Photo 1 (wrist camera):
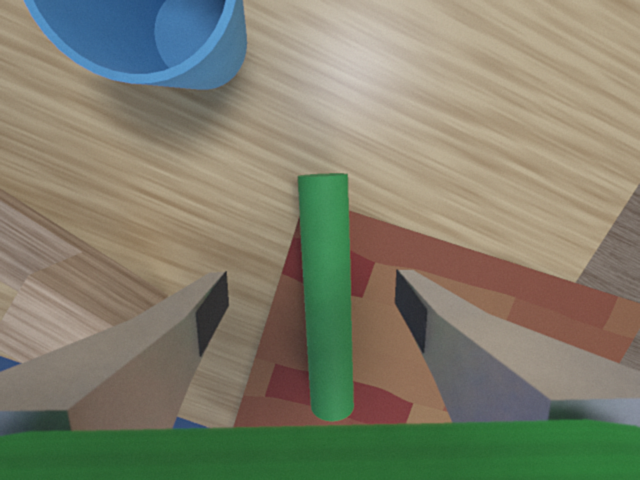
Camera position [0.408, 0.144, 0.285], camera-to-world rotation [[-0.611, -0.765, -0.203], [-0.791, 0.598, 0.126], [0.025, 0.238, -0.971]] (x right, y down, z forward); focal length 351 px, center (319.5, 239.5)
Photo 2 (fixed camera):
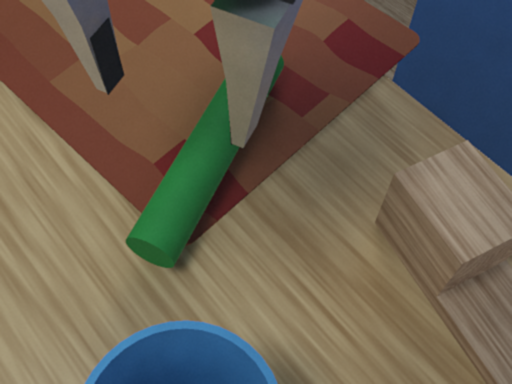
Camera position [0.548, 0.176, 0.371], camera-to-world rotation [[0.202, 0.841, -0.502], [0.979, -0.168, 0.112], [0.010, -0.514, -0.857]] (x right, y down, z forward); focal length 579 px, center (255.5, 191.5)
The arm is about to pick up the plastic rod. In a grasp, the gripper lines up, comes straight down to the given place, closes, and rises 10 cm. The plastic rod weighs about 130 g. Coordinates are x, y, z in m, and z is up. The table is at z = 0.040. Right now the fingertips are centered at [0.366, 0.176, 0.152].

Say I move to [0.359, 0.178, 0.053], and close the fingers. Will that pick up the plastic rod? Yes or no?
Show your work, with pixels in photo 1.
Open fingertips: [266, 243] and [365, 243]
Their height above the table: 0.013 m
Way in: clear.
The fingers overlap it by 0.020 m from their tips.
Width at the pads: 0.033 m
Once gripped, the pads press on it about 5° from head-on.
Weight: about 130 g
Center of mass: [327, 299], 0.040 m horizontally from the middle of where it's gripped
The pads can hold that.
Answer: Yes

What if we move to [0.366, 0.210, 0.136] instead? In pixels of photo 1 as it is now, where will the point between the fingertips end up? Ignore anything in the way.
[253, 316]

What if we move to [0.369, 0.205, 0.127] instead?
[260, 298]

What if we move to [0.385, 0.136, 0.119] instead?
[354, 181]

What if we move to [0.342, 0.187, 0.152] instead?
[327, 344]

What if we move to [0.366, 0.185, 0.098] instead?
[299, 260]

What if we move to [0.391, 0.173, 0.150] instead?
[279, 234]

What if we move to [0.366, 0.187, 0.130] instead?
[293, 283]

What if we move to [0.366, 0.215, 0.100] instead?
[257, 293]
